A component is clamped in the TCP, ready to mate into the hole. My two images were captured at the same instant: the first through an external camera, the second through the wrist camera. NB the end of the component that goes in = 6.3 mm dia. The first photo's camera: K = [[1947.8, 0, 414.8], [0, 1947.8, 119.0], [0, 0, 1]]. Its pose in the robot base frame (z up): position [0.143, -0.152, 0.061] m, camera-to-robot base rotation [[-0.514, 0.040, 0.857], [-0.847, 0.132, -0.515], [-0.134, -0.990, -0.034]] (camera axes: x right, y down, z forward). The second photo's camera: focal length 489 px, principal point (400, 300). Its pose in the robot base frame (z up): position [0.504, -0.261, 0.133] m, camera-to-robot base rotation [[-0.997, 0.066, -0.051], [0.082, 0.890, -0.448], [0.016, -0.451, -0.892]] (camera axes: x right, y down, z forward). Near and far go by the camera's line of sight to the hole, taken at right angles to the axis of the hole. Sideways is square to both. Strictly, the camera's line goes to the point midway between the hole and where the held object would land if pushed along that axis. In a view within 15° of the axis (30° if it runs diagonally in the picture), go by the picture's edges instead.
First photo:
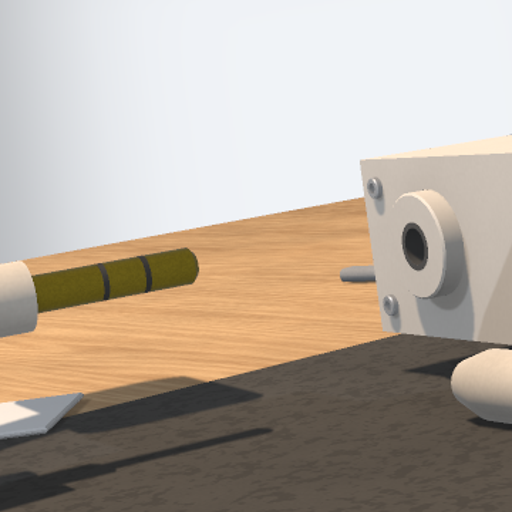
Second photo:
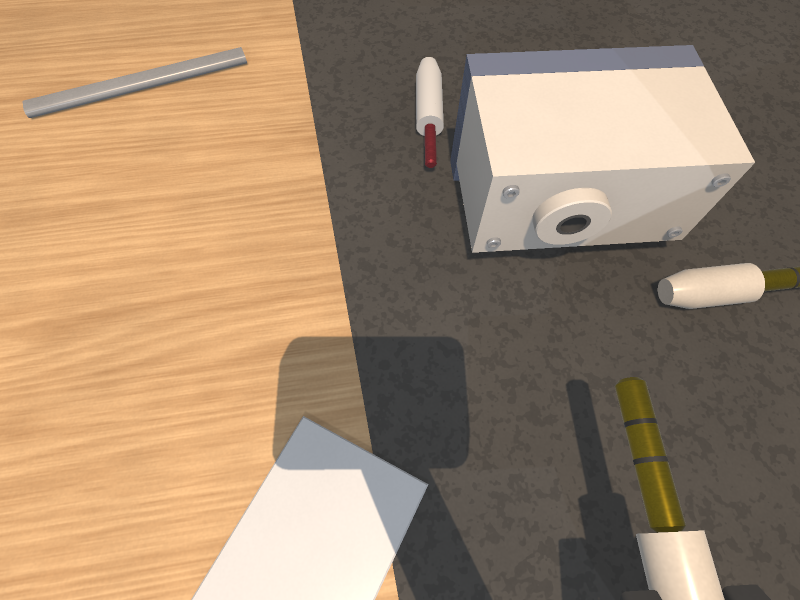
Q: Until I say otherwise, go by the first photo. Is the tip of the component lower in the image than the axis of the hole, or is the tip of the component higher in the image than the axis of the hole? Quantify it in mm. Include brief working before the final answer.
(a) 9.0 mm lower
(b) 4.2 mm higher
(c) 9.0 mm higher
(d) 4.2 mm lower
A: Tip at (193, 264), hole at (414, 246)
Gap along the axis ≈ 44.2 mm
Pushed straight in, it lands at (412, 223)
Its miss has a component of 22.8 px up in the image
Scale that way ≈ 5.46 px/mm
Offset = 22.8 / 5.46 = 4.2 mm
=> b

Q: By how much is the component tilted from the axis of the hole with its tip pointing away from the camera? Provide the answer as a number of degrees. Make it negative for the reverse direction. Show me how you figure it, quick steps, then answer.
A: If it were straight, the component would be seen about 66° from end-on
It's seen about 68° from end-on
Its rear end leans 68 - 66 = 2° farther from the camera, so its tip points closer to the camera
=> -2
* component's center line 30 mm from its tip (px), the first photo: (25, 296)
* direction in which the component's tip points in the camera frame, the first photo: [0.87, -0.14, 0.48]
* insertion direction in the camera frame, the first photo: [0.85, -0.13, 0.51]
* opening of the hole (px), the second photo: (573, 224)
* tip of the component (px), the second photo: (629, 380)
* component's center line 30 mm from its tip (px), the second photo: (669, 532)
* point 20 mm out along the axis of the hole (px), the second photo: (592, 291)
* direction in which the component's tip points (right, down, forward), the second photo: [-0.04, -0.89, 0.45]
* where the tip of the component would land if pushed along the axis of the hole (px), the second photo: (579, 215)

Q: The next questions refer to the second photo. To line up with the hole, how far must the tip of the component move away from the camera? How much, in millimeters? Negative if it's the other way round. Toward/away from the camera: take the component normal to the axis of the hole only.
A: 3.7
